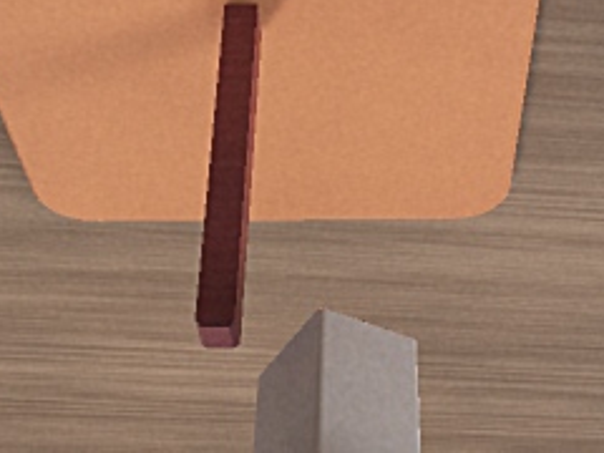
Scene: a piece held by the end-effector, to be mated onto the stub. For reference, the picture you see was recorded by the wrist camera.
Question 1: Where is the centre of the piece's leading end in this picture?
(336, 357)
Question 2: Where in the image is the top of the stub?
(217, 338)
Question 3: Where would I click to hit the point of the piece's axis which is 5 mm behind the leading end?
(335, 409)
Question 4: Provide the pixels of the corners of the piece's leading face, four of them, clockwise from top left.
(320, 303), (419, 338), (351, 408), (255, 377)
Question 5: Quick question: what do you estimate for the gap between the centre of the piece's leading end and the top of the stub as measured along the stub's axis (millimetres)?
2 mm
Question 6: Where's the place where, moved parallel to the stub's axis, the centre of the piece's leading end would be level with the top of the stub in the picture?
(336, 337)
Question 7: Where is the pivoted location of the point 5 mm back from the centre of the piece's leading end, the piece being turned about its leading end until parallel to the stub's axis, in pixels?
(335, 415)
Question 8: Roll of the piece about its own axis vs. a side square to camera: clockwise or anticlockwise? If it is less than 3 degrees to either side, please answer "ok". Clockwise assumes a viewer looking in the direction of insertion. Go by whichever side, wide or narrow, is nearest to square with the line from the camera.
clockwise
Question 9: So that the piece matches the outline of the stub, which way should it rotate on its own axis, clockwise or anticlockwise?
anticlockwise
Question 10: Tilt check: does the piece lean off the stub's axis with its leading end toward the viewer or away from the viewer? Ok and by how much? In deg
away, 13 degrees
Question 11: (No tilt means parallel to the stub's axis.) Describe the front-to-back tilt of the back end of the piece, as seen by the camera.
Leaning toward the camera
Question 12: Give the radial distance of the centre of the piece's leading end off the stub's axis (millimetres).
11 mm
